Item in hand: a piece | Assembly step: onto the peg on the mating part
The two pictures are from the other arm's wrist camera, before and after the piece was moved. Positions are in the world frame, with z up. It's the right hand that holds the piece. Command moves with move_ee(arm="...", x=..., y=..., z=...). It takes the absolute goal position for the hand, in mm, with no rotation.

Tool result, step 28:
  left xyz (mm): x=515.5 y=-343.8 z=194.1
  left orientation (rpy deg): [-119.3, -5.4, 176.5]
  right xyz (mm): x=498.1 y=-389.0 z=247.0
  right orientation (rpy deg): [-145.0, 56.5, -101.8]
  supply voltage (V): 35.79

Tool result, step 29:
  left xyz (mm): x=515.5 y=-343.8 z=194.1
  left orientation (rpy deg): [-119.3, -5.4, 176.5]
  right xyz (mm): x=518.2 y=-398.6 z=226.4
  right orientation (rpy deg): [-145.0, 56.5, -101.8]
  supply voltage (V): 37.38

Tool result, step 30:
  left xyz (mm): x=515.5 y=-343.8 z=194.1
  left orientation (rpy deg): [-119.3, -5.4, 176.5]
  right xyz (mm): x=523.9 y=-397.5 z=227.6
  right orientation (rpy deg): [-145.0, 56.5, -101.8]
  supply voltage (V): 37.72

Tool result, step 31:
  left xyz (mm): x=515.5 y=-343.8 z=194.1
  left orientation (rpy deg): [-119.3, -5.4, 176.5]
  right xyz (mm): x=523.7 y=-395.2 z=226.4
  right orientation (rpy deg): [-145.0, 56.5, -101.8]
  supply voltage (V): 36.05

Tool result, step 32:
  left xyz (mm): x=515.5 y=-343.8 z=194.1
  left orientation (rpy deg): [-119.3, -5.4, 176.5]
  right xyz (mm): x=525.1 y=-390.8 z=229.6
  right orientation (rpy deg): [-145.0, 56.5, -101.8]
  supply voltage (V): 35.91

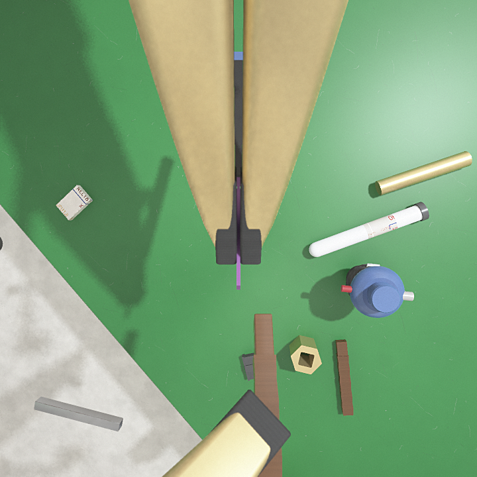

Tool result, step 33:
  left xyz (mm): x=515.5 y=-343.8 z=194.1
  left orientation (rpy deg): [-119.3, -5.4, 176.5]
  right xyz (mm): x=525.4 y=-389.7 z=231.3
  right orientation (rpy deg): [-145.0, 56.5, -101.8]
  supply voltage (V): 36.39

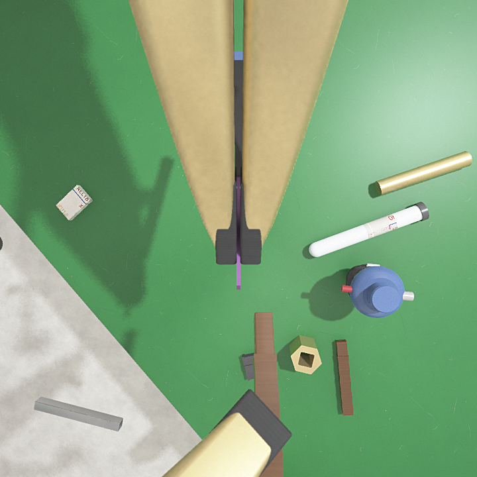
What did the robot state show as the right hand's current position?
x=525.4 y=-389.7 z=231.3
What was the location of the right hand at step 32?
x=525.1 y=-390.8 z=229.6
